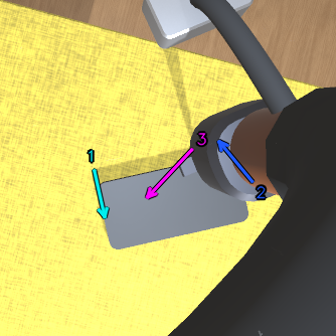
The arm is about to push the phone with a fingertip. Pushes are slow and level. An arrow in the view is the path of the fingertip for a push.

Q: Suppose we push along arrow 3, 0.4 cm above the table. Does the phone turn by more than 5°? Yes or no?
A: Yes
